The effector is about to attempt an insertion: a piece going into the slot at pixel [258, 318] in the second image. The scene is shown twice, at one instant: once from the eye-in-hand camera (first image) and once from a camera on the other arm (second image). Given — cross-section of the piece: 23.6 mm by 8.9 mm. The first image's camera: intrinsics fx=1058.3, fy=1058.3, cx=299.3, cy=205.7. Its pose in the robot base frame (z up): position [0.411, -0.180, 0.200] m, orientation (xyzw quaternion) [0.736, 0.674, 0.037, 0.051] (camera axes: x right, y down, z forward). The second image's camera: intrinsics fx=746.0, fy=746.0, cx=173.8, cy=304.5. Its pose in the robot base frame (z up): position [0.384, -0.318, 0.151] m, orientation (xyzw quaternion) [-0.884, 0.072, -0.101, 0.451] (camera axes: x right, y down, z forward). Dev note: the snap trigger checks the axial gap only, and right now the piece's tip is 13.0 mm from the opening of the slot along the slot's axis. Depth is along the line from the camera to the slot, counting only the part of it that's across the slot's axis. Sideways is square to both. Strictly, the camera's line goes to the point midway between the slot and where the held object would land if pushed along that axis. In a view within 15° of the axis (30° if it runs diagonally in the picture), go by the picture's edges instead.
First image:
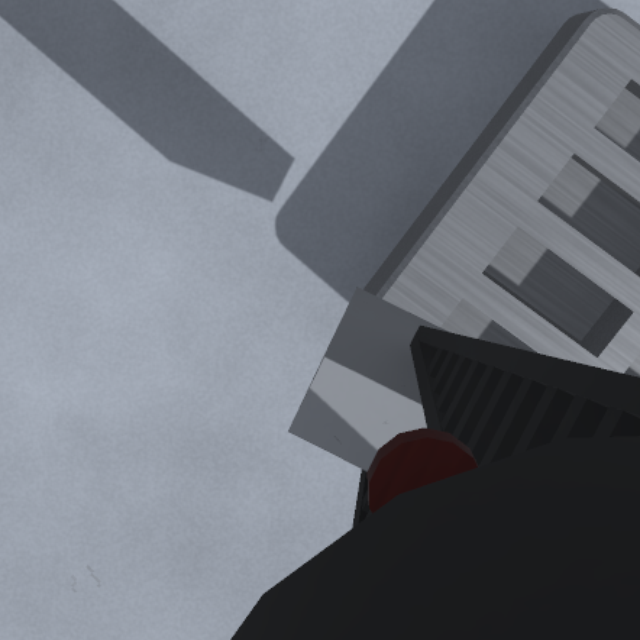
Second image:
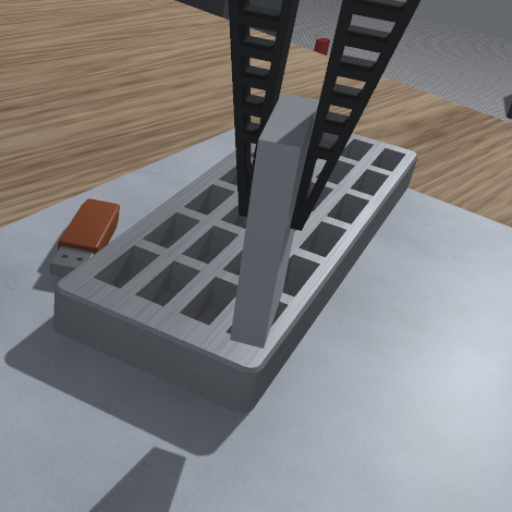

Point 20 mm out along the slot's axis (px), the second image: (270, 260)
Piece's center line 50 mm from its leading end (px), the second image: (285, 149)
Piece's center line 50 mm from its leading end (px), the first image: (409, 426)
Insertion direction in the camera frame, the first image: [0.01, -0.12, 0.99]
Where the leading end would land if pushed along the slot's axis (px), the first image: (405, 325)
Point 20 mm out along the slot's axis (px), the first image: (526, 399)
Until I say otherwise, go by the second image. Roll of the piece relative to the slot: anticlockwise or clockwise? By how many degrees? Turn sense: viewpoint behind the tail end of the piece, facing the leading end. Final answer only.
Anticlockwise, 11°
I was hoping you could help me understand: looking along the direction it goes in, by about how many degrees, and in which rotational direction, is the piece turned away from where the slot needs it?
11° counterclockwise
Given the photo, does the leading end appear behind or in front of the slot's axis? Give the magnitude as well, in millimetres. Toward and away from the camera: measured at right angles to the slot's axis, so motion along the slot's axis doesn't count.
In front, 17.8 mm
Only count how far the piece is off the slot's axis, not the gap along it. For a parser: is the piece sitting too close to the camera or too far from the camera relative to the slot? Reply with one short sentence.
It is too close to the camera.
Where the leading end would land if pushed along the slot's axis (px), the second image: (248, 353)
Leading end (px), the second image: (257, 315)
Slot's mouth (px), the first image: (502, 363)
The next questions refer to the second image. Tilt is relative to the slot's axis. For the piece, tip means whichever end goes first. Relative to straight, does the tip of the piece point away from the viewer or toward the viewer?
away
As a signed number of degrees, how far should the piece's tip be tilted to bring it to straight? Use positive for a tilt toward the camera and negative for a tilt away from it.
+7°
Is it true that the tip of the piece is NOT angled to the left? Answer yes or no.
yes
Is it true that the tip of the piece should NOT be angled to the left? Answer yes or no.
no
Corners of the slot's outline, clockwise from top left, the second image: (259, 293), (288, 304), (257, 345), (225, 332)
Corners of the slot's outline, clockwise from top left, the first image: (462, 297), (578, 382), (542, 427), (427, 344)
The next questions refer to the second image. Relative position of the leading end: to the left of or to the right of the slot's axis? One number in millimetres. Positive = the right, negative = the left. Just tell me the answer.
-0.4
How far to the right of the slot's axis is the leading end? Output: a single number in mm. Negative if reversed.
-0.4
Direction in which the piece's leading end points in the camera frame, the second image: [-0.05, 0.75, 0.66]
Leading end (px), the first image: (412, 345)
